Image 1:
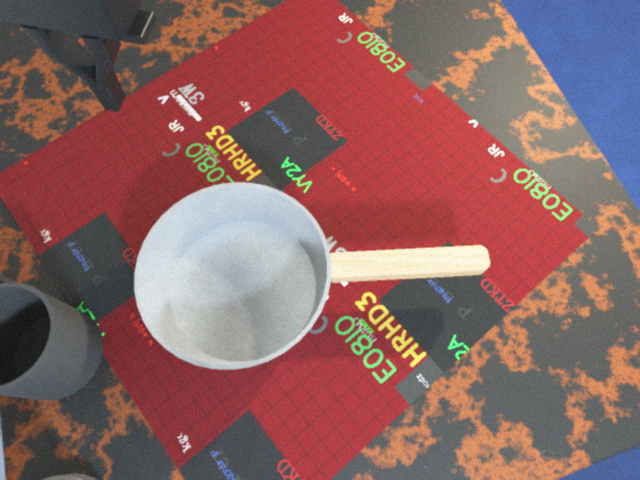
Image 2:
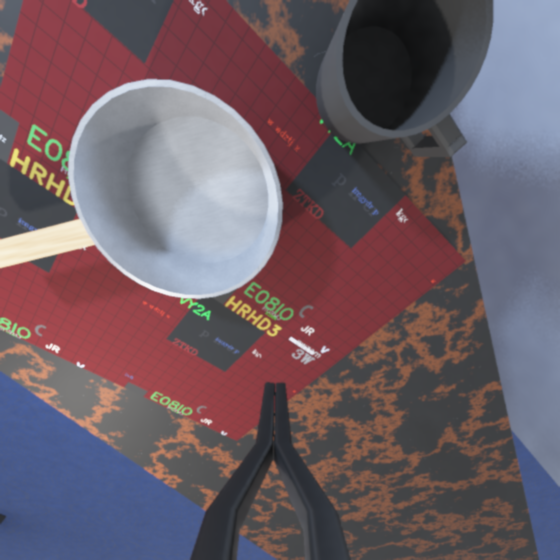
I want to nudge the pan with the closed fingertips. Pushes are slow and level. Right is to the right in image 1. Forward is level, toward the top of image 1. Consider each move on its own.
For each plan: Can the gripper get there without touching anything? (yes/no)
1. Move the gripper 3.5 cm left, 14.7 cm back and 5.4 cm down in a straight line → yes
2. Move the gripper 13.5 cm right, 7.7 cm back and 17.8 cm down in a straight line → no
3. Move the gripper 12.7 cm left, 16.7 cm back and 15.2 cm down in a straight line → no
